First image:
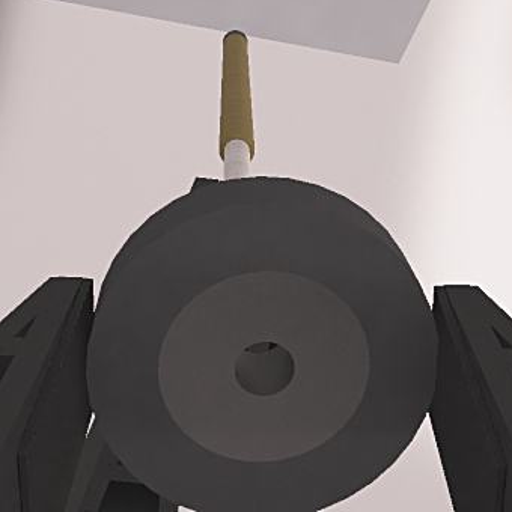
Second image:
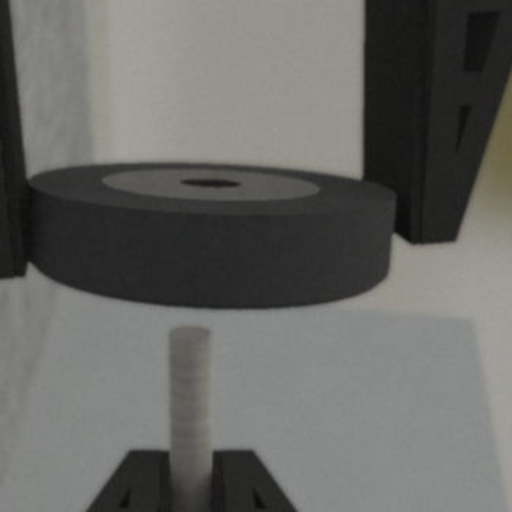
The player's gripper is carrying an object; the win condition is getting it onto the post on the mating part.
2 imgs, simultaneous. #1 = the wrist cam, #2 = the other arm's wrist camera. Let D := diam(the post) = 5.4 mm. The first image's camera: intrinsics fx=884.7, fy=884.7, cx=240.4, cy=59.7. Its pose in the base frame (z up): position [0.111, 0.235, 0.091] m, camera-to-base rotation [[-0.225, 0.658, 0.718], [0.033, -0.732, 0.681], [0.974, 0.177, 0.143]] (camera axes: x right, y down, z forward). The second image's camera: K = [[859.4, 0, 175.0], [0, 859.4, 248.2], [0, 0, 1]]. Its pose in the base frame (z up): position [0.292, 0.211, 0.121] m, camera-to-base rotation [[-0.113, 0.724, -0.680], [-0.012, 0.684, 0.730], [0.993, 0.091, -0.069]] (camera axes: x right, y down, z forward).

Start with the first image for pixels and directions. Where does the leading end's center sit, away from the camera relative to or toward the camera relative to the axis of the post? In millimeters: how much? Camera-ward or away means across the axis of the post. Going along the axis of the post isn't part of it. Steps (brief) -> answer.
The first image: leading end at (258, 328), post at (239, 307)
The second image: leading end at (207, 261), post at (189, 332)
Let g be the gap along the axis, d the offset away from the first image's camera, and s the offset to the right in the first image
s ≈ 2.6 mm
In the first image it looks 2.7 mm out along the axis: 0.51 g + 0.86 d - 0.02 s = 2.7
In the second image it looks 8.7 mm out along the axis: 0.94 g - 0.34 d + 0.06 s = 8.7
Solving: g = 8.4 mm, d = -1.8 mm
Final answer: toward, 1.8 mm
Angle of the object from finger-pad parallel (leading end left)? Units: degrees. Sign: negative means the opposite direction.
5
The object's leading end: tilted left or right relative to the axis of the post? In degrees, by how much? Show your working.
Leading end at (258, 328)
10 mm back along its center line: (264, 369)
If it were straight, that would be at (260, 372)
The difference has a component of 4.2 px right
At about 8.03 px/mm, that's 4.2 / 8.03 = 0.5 mm
Its rear end leans asin(0.5 / 10) = 3° that way, so its leading end points left
Final answer: left, 3 degrees
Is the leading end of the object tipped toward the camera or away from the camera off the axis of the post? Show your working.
If it were straight, the object would be seen about 32° from end-on
It's seen about 30° from end-on
Its rear end leans 32 - 30 = 2° toward the camera, so its leading end points away from the camera
Final answer: away
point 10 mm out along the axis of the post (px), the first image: (239, 346)
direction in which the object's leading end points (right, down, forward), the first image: [-0.06, -0.22, 0.97]
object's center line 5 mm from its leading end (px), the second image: (209, 222)
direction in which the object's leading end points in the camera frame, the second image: [-0.03, 0.98, 0.21]
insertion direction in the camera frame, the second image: [0.01, 0.97, 0.25]
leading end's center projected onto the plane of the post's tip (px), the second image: (207, 326)
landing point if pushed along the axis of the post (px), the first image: (256, 296)
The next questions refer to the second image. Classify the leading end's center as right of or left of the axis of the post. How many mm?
right, 2.2 mm
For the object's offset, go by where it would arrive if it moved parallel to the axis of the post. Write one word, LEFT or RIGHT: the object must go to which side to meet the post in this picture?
LEFT
